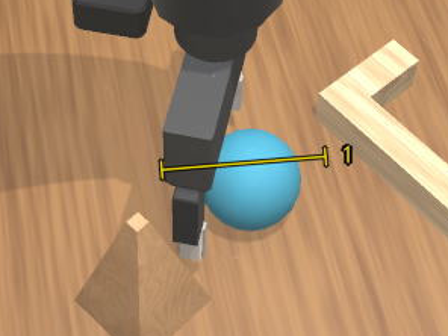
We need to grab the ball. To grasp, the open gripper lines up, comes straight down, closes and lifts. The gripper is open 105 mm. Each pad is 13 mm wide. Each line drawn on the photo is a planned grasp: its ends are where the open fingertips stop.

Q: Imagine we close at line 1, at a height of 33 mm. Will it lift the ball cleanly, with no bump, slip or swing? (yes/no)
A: yes
